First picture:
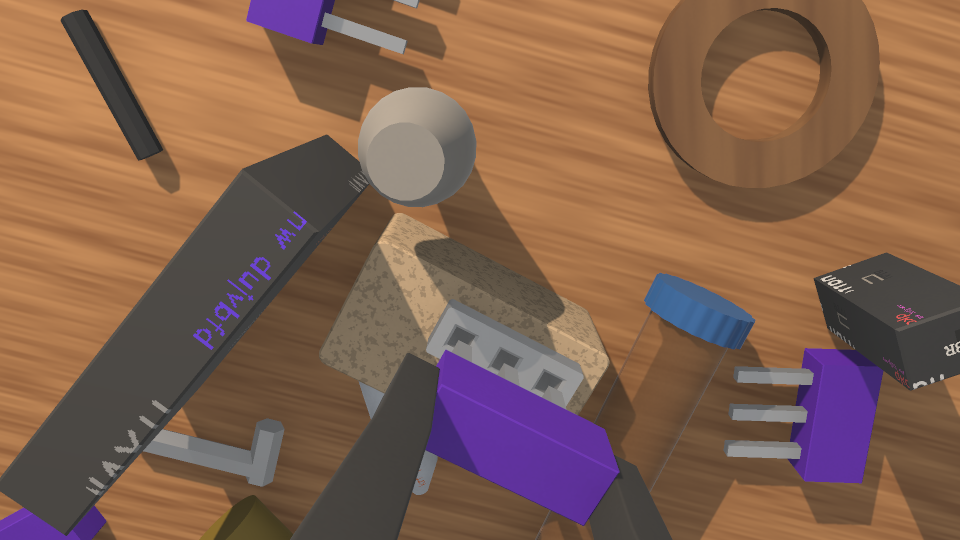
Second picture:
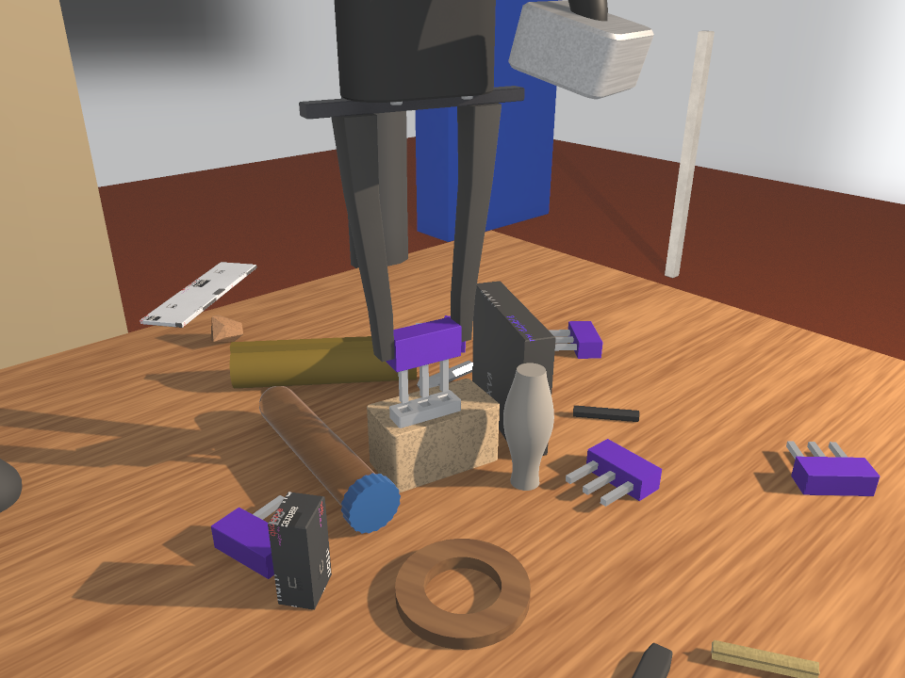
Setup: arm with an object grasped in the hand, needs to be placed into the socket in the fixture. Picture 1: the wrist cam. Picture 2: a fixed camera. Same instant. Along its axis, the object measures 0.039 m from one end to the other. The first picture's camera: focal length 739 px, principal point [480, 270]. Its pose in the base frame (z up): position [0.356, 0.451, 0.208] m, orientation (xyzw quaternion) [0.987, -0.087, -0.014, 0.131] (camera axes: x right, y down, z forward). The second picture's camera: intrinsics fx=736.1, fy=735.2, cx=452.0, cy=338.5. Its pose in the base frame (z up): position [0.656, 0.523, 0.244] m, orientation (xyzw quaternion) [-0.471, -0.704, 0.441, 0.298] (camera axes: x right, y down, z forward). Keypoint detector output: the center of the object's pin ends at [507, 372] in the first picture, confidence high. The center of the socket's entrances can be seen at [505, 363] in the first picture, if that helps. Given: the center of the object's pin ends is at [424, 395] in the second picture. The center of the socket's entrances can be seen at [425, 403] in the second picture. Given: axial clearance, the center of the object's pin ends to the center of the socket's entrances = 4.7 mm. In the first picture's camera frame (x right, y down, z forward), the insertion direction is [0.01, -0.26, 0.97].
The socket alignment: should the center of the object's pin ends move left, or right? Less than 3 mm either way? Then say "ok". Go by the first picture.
ok
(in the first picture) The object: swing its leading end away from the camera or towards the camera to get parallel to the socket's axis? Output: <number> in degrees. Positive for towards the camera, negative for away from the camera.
0
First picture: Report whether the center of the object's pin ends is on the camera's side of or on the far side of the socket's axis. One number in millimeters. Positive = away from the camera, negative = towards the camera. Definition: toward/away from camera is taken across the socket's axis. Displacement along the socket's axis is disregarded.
0.4
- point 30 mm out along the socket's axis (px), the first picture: [509, 420]
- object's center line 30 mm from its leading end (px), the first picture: [512, 433]
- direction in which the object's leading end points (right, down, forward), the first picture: [0.00, -0.26, 0.96]
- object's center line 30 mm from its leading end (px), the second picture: [423, 344]
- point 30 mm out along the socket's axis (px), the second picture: [424, 352]
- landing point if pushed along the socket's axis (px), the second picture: [424, 403]
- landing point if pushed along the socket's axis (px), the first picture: [506, 365]
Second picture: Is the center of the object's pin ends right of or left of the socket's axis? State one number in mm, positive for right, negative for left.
-0.5
